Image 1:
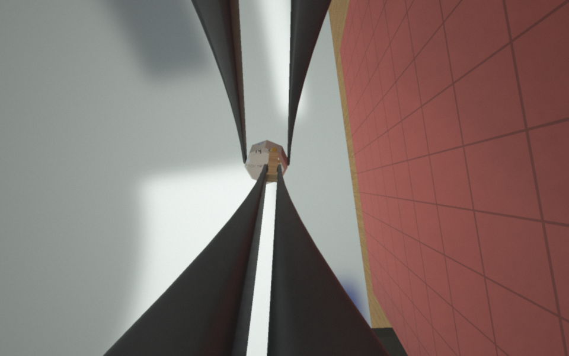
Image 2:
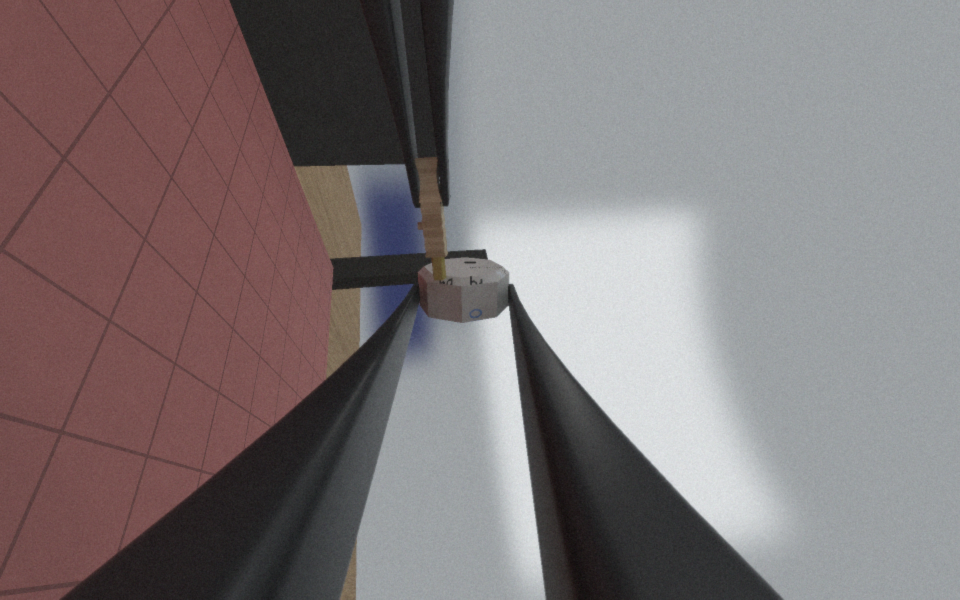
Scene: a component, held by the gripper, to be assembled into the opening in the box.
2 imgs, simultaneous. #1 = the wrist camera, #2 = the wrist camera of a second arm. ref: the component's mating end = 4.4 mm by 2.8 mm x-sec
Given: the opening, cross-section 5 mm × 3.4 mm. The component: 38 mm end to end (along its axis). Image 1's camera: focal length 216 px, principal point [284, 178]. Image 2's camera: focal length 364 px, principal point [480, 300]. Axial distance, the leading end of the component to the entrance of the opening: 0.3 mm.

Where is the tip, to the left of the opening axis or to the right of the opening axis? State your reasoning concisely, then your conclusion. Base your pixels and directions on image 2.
Tip at [439, 279], opening at [470, 262]
Gap along the axis ≈ 0.3 mm
Pushed straight in, it lands at [439, 279]
Its miss has a component of 31.0 px to the left
Scale that way ≈ 2.72 px/mm
Offset = 31.0 / 2.72 = 11.4 mm
So: Left

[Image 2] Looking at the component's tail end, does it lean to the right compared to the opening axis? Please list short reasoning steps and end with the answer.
Tip at [439, 279]
30 mm back along its center line: [430, 186]
If it were straight, that would be at [435, 185]
The difference has a component of 5.5 px to the left
At about 3.26 px/mm, that's 5.5 / 3.26 = 1.7 mm
Its tail end leans asin(1.7 / 30) = 3° that way, so its tip points to the right
So: No

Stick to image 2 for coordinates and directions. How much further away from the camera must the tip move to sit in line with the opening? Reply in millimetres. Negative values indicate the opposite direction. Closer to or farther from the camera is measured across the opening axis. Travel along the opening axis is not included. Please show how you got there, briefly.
Image 2: tip at [439, 279], opening at [470, 262]
Image 1: tip at [274, 148], opening at [262, 174]
Let g be the gap along the axis, d the offset away from image 2's camera, and s the offset to the right in image 2
s ≈ -11.4 mm
In image 2 it looks -5.5 mm out along the axis: 0.97 g + 0.24 d + 0.01 s = -5.5
In image 1 it looks -20.7 mm out along the axis: 0.58 g + 0.77 d + 0.24 s = -20.7
Solving: g = 0.3 mm, d = -23.5 mm
So: 23.5
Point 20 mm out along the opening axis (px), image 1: [259, 189]
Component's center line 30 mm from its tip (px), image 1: [272, 171]
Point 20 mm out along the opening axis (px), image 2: [469, 211]
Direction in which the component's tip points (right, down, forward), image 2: [0.06, 0.94, 0.34]
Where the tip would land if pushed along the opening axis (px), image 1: [274, 148]

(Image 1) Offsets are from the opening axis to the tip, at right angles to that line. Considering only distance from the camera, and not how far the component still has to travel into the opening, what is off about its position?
It is too close to the camera
